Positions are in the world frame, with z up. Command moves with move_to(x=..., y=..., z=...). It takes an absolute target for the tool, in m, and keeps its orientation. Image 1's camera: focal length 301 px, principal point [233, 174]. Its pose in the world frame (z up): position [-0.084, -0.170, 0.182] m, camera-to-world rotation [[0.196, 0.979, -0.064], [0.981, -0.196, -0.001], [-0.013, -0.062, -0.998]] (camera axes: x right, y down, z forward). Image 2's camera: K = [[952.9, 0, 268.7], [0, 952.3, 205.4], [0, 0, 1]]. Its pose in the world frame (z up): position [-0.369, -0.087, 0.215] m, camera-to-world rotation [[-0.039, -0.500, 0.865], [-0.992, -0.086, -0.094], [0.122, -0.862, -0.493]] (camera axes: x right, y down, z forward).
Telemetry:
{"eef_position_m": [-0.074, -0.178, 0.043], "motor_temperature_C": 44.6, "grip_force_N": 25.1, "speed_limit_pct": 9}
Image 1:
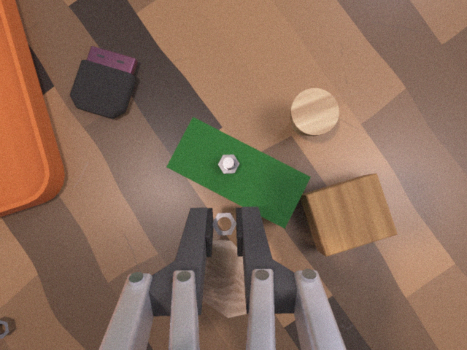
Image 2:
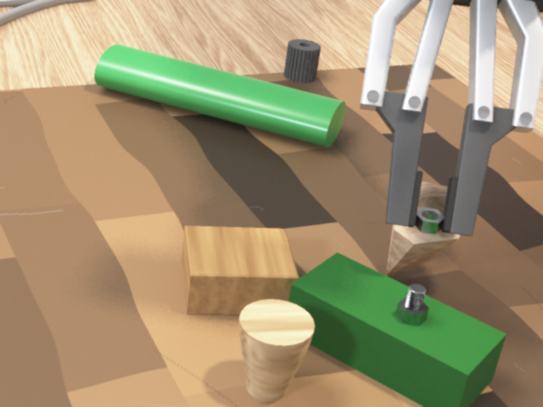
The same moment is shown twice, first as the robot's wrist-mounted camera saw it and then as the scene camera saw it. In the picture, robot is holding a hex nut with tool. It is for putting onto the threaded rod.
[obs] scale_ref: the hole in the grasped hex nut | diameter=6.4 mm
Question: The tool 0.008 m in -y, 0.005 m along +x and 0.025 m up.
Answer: move_to(x=-0.069, y=-0.186, z=0.068)

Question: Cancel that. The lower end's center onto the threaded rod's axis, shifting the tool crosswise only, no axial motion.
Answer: move_to(x=-0.102, y=-0.171, z=0.043)
